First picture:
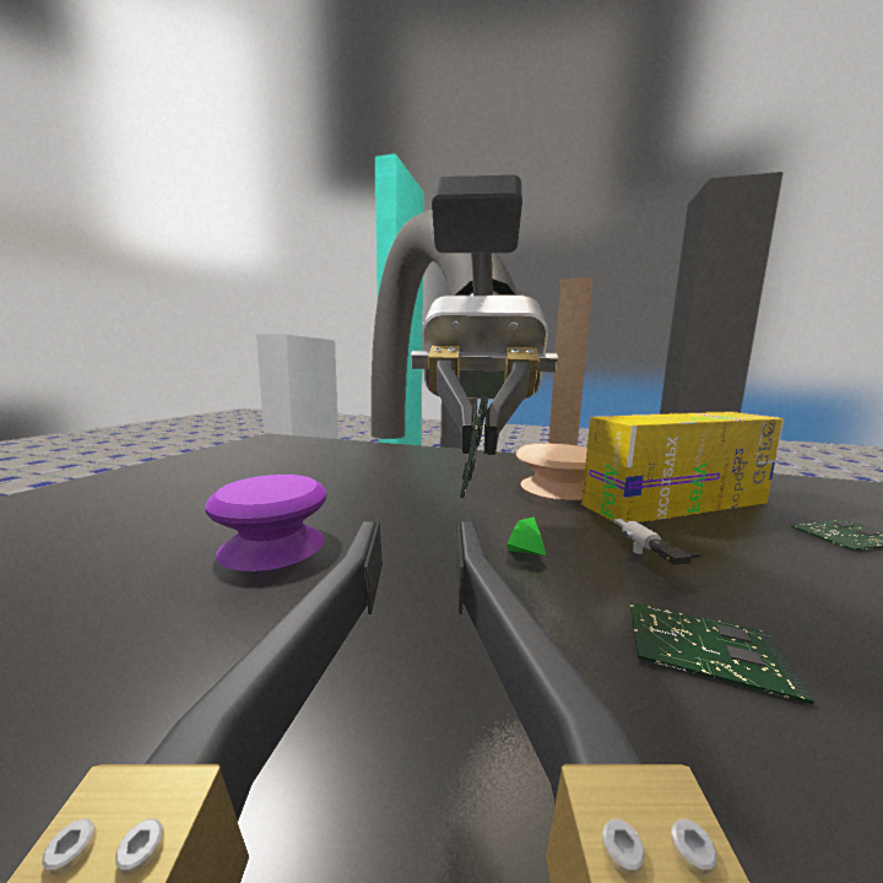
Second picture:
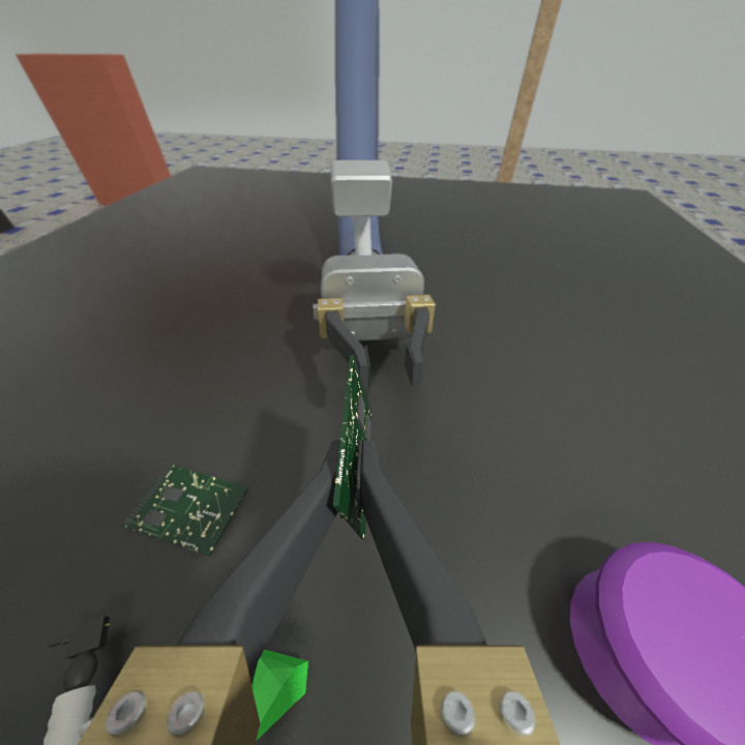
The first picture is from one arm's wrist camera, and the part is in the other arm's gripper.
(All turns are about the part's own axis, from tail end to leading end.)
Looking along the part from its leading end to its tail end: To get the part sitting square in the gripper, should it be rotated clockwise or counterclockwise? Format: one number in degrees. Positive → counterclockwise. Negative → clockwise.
10
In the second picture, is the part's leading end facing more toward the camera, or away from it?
away
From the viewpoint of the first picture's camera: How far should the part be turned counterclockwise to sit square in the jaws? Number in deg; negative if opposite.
10
